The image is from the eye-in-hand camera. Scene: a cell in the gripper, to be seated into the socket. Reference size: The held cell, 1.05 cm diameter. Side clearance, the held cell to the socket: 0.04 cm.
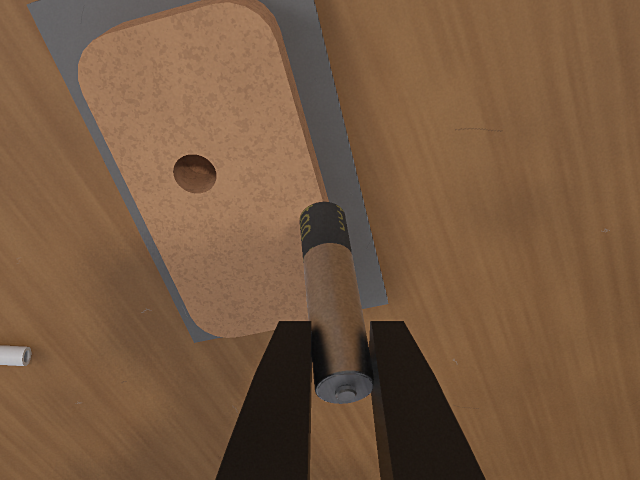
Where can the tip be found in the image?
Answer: (322, 218)
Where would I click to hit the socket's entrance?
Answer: (194, 174)
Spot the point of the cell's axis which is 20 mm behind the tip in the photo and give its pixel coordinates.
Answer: (331, 284)
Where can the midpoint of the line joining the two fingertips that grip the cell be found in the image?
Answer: (340, 342)
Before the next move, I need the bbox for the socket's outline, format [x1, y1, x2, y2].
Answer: [173, 154, 216, 193]
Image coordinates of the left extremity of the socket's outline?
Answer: (173, 169)
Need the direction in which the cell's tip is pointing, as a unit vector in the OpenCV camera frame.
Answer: [-0.09, -0.69, 0.72]
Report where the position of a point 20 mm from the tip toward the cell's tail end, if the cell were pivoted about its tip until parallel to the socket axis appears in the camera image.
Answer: (322, 268)
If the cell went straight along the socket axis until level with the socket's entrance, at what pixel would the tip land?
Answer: (322, 176)
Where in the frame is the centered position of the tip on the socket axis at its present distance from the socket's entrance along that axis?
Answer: (176, 216)
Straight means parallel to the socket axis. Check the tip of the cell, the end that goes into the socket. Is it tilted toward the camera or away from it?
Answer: Toward the camera
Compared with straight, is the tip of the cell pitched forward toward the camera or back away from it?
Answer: The tip is pitched forward toward the camera.
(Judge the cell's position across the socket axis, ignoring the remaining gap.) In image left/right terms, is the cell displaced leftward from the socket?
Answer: No
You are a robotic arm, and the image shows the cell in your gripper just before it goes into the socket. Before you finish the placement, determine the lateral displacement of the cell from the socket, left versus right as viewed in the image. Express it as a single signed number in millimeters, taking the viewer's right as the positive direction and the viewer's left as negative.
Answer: +32 mm
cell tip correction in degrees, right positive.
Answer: 8
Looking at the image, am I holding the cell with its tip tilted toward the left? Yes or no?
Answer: Yes
